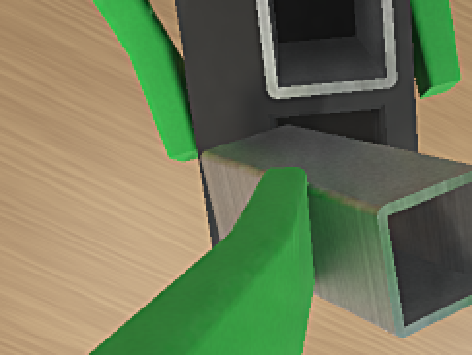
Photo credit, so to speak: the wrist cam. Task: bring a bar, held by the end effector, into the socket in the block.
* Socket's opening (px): (332, 165)
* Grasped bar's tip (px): (258, 187)
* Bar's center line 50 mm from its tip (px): (421, 244)
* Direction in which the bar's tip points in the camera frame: [-0.57, -0.24, 0.79]
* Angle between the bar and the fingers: 38°
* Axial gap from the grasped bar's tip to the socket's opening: 7.9 mm
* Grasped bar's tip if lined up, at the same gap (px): (334, 175)
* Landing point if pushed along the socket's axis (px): (259, 176)
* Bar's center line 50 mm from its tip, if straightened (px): (250, 289)

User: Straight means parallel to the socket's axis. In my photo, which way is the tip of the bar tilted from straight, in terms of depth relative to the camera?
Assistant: Away from the camera

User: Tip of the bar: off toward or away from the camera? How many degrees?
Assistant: Away, 3°

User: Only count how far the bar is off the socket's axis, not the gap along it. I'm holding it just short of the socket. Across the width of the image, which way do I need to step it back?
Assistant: To the right.

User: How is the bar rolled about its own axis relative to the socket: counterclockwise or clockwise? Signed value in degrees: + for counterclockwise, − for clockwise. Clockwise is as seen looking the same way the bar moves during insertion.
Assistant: 5

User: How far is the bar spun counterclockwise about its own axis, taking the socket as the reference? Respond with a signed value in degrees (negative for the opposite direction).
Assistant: 5

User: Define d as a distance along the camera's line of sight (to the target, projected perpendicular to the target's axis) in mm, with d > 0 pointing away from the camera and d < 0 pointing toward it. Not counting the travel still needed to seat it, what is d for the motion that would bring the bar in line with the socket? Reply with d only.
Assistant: -1.3

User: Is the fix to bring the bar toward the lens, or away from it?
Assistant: Toward the lens, 1.3 mm.

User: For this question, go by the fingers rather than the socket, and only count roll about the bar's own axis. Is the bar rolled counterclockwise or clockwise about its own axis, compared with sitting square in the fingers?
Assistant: Counterclockwise

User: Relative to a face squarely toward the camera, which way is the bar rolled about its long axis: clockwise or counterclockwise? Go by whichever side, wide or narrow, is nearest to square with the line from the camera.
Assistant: Counterclockwise

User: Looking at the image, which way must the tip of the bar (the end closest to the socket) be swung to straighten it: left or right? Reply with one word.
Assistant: right

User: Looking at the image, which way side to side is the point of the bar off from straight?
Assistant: Left
